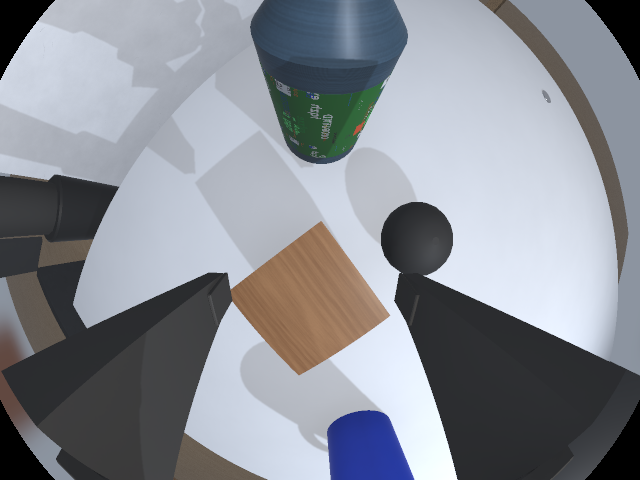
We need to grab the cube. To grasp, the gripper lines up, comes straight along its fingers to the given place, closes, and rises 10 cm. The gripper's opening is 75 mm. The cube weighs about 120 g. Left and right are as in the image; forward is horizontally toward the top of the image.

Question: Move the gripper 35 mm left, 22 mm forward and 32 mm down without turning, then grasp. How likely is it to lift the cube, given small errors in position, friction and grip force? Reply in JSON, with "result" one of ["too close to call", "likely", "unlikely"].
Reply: {"result": "unlikely"}

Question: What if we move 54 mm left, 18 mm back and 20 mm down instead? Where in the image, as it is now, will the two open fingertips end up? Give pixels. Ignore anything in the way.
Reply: [167, 301] and [282, 311]

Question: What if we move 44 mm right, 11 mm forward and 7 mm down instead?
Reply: [328, 260] and [464, 257]

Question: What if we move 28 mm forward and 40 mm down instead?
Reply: [251, 226] and [374, 226]

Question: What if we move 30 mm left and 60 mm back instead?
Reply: [197, 381] and [329, 394]
